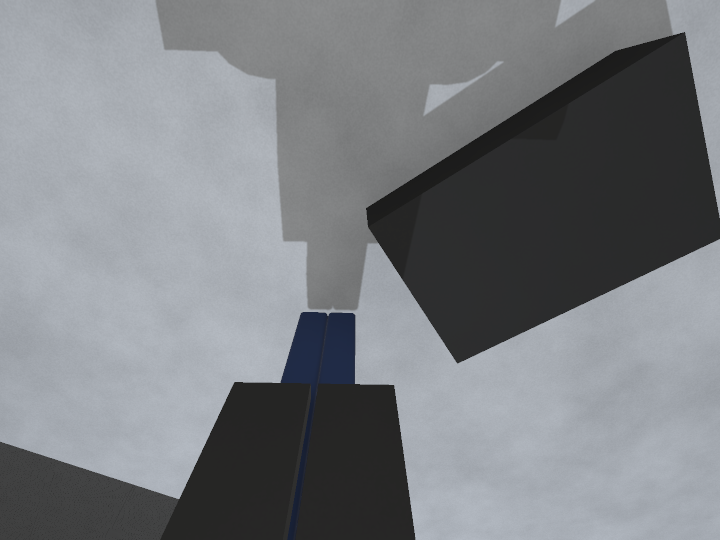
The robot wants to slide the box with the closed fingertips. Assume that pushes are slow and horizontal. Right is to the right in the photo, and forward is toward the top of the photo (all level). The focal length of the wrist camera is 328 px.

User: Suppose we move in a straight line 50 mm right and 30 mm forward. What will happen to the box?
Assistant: It slides along with almost no turn.
